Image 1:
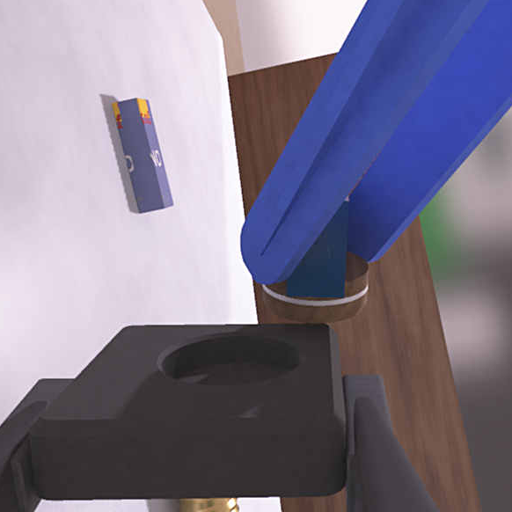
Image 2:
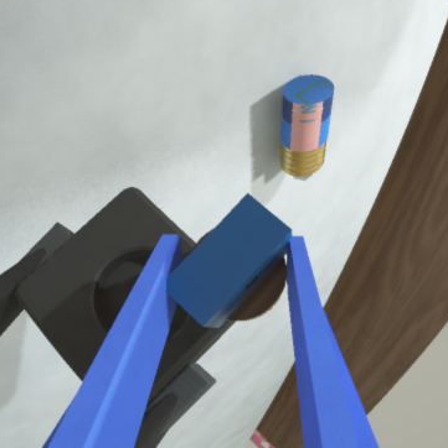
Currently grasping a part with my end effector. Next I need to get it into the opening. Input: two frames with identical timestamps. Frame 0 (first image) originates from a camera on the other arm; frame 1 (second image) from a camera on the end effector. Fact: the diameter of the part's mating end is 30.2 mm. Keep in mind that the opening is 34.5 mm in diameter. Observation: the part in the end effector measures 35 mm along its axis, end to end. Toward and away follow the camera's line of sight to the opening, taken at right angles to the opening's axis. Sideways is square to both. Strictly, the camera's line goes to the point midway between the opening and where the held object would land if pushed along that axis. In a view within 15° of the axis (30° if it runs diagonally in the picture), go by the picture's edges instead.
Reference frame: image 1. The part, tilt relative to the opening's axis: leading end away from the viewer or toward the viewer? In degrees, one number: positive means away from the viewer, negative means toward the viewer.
8
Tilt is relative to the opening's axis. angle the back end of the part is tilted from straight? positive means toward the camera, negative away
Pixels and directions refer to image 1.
+8°
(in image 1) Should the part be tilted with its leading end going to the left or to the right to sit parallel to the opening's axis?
right
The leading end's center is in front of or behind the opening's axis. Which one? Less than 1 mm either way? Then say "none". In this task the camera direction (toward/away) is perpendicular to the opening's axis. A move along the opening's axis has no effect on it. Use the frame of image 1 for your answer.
behind
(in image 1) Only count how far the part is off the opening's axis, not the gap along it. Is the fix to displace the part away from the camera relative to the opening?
No
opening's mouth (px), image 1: [232, 355]
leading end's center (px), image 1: [314, 301]
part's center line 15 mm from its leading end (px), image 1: [316, 253]
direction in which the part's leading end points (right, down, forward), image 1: [-0.04, 0.94, 0.33]
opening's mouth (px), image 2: [140, 296]
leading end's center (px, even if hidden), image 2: [240, 275]
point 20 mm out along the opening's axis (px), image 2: [124, 282]
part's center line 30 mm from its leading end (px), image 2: [228, 261]
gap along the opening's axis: 5.6 mm
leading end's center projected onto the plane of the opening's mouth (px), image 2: [240, 279]
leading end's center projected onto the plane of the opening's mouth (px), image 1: [314, 319]
